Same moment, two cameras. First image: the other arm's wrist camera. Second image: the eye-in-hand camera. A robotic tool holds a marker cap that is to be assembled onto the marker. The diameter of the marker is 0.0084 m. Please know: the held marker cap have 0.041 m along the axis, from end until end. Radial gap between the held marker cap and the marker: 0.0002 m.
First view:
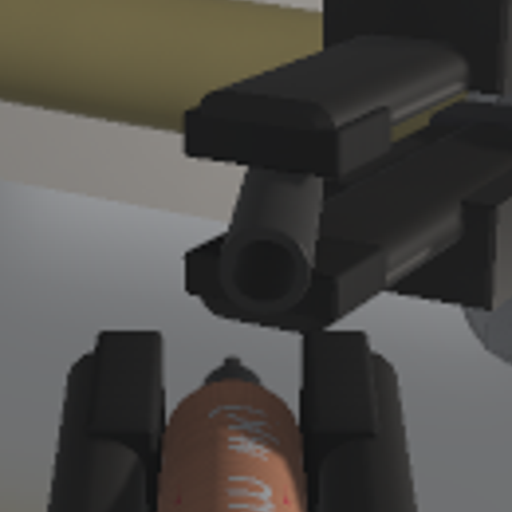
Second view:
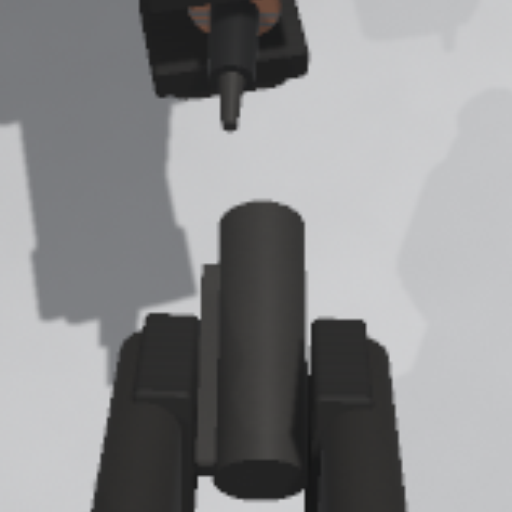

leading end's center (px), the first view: (264, 271)
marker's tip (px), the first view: (232, 365)
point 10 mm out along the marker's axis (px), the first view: (232, 336)
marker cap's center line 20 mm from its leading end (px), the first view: (274, 224)
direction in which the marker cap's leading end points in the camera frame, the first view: [-0.09, 0.34, -0.94]
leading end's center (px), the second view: (261, 225)
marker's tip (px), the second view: (229, 127)
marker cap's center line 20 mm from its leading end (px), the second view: (261, 343)
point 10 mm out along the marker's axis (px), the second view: (227, 181)
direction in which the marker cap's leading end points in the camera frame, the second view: [0.00, -0.83, 0.56]
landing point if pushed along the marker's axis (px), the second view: (264, 112)
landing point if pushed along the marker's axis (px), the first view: (267, 323)
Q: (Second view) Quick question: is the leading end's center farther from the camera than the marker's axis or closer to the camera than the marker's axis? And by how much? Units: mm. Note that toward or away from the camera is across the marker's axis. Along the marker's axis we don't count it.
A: 4 mm closer
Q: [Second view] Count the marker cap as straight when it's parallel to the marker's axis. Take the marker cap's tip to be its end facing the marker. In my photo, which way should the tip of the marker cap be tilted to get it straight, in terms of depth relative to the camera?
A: Toward the camera
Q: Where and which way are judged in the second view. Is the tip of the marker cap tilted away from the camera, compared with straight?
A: Yes
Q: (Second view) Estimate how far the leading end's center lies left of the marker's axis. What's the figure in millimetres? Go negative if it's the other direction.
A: -5
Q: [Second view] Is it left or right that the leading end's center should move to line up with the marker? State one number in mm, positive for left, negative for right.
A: 5
